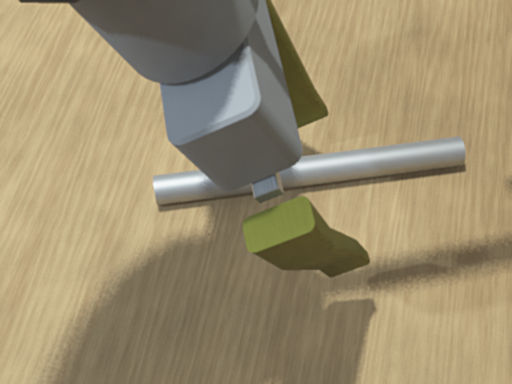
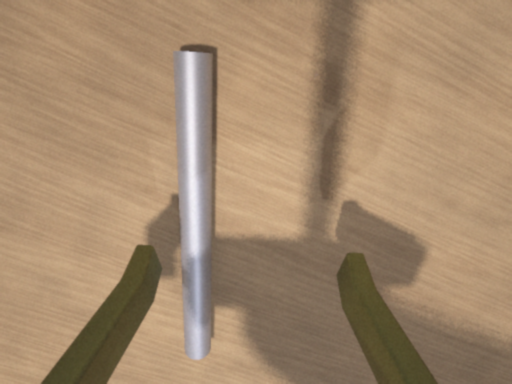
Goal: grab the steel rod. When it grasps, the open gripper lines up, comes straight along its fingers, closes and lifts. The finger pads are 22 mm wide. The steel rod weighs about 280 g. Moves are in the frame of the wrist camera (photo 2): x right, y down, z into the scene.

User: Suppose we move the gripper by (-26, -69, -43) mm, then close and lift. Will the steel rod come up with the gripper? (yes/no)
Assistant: no
